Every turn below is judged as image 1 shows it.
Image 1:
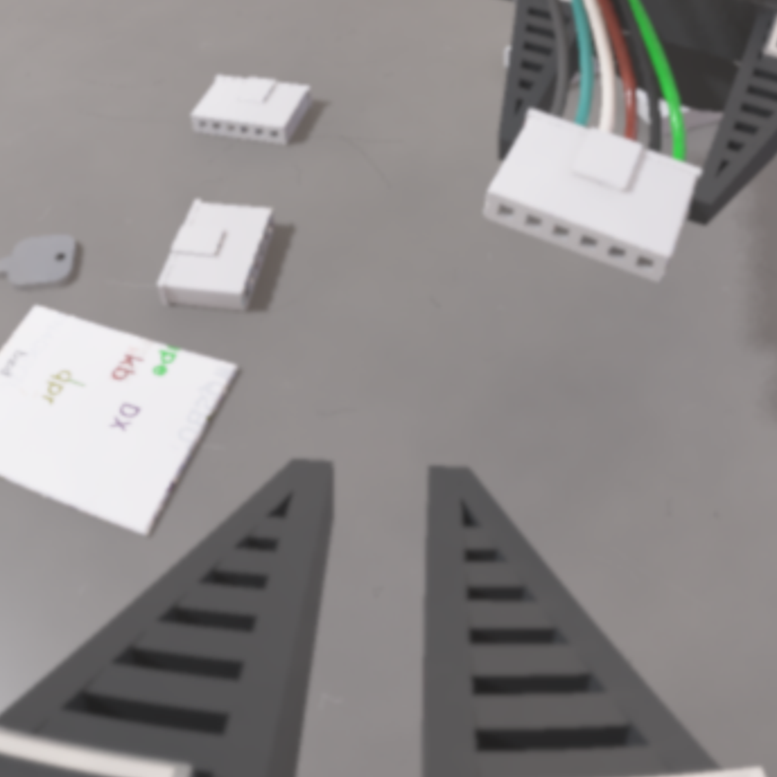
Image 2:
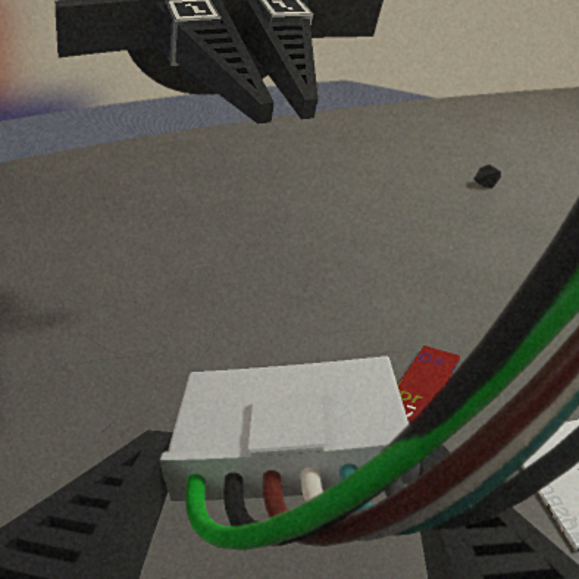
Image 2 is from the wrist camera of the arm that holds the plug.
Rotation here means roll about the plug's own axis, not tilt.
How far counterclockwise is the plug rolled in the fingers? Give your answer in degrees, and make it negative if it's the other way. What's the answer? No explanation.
-7
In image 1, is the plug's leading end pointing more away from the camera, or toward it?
Toward
